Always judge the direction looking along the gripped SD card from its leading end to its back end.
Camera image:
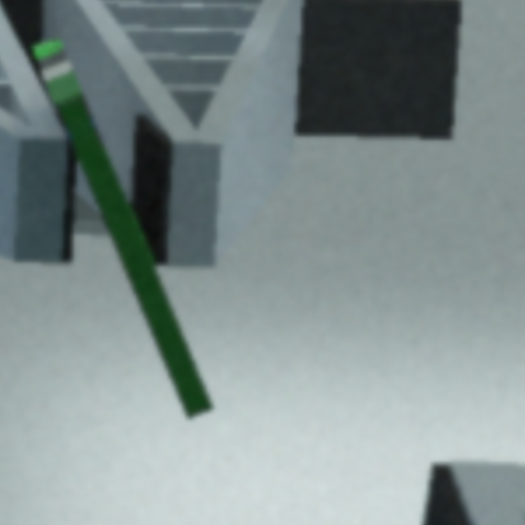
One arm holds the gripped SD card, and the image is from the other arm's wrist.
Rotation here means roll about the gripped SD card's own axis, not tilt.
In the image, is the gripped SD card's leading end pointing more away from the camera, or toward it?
Toward

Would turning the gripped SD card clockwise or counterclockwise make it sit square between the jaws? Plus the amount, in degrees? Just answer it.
Clockwise, 25°

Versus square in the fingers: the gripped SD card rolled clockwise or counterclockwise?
Counterclockwise
